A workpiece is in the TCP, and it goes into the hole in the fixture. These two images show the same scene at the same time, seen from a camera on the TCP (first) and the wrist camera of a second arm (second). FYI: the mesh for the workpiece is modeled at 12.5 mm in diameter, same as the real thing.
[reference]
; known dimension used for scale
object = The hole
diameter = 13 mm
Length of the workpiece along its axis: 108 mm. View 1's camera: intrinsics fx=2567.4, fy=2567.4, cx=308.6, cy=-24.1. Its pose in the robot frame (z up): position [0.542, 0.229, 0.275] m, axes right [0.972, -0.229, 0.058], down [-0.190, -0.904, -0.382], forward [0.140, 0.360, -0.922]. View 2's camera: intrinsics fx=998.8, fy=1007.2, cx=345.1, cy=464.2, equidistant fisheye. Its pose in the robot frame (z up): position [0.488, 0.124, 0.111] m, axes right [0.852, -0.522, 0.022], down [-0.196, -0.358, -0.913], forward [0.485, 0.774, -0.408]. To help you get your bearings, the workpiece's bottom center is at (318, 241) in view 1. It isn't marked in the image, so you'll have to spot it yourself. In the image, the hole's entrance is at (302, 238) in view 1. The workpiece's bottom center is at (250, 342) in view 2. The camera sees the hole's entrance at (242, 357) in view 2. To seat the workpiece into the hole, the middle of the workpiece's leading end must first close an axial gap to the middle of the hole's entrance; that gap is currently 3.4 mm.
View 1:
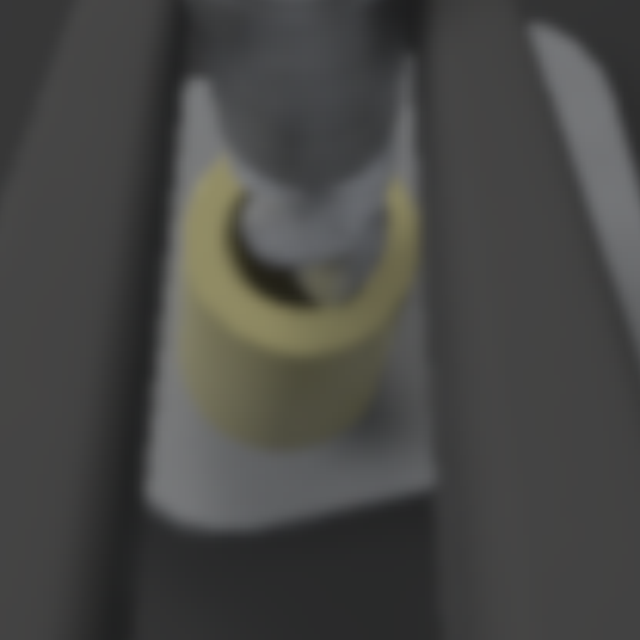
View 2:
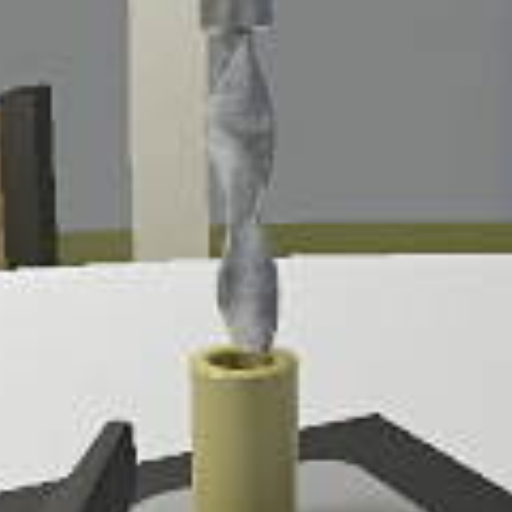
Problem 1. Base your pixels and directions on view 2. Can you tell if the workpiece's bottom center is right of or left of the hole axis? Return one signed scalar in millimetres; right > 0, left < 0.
+1
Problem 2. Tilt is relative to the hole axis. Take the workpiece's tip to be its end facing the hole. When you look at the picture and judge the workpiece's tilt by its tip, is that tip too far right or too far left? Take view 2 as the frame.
The tip is too far right.
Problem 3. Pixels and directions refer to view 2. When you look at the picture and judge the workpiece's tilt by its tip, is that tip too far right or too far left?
The tip is too far right.
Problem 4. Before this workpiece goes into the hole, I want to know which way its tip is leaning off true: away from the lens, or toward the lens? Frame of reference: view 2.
Away from the lens
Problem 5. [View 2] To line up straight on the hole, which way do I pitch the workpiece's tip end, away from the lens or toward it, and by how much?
Toward the lens, 8.4°
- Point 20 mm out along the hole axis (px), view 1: (316, 169)
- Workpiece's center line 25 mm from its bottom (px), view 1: (314, 192)
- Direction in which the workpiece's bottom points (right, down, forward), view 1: [0.01, 0.26, 0.97]
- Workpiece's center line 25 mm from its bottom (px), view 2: (243, 219)
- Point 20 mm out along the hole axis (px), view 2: (241, 257)
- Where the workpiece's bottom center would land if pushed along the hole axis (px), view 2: (250, 359)
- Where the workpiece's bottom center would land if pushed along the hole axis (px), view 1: (316, 252)
